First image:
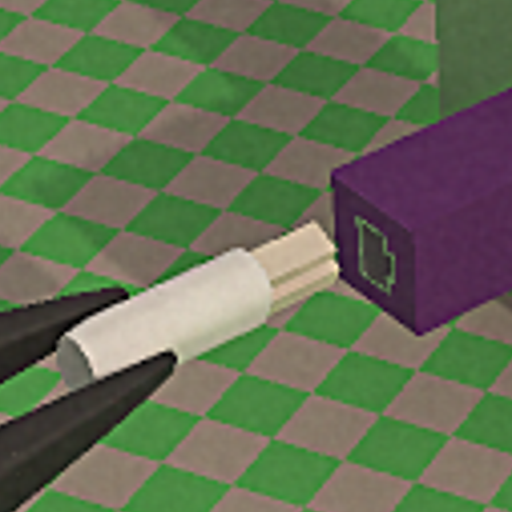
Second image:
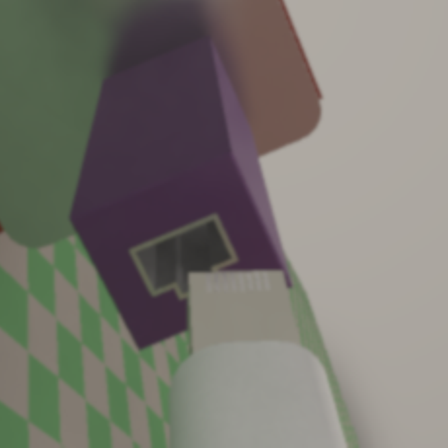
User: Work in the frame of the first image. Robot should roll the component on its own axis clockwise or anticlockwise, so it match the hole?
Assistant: anticlockwise
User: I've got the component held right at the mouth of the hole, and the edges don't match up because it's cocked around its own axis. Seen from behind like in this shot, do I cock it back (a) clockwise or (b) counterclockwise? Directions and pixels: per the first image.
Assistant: b
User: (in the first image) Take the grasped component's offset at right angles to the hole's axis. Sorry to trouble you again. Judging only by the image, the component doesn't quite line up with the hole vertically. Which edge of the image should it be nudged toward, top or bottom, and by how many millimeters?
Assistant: Bottom, 4.5 mm
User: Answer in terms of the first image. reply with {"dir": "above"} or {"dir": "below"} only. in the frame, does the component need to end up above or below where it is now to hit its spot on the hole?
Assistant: {"dir": "below"}
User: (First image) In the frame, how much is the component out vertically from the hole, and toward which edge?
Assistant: 4.5 mm, toward the top edge
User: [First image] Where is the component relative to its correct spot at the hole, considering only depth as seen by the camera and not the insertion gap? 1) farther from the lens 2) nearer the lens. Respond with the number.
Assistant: 2
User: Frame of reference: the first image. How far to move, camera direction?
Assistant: 4.6 mm away from the camera.
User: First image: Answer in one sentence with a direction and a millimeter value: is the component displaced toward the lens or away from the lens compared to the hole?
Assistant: It is displaced 4.6 mm toward the lens.
